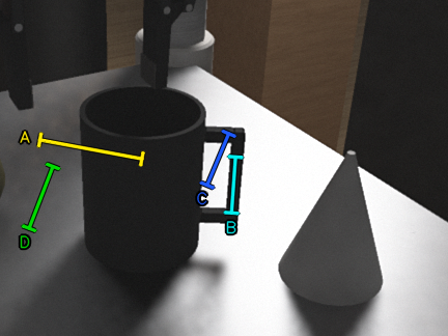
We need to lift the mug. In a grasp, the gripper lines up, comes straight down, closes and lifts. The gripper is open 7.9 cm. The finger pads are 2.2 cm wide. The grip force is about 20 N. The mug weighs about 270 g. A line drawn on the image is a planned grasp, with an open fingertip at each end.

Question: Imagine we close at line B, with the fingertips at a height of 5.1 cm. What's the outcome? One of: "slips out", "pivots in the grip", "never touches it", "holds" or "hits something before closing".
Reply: holds
